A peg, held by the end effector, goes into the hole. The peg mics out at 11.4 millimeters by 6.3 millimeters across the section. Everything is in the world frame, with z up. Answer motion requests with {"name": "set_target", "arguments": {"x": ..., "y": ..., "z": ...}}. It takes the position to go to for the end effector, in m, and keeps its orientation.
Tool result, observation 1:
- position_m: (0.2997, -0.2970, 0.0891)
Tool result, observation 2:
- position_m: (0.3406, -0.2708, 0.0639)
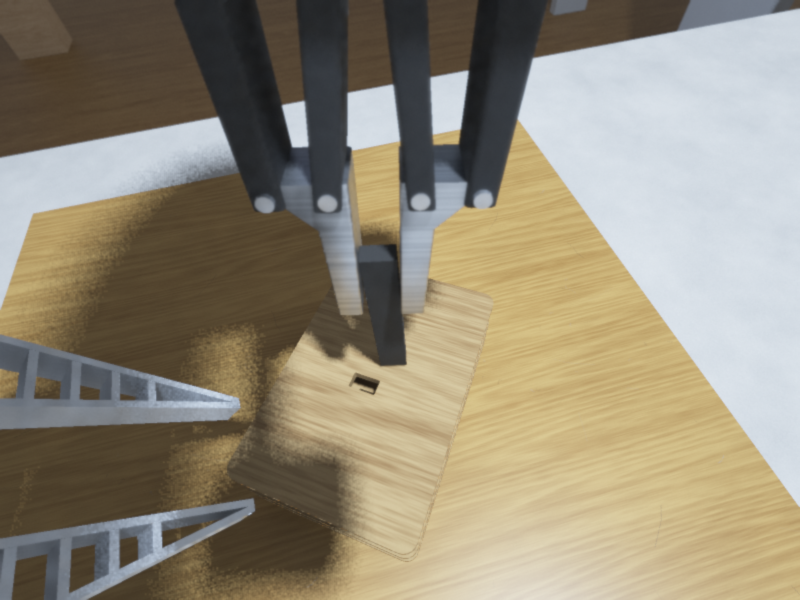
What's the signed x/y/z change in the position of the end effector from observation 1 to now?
(0.0409, 0.0262, -0.0252)

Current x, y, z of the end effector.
(0.3406, -0.2708, 0.0639)
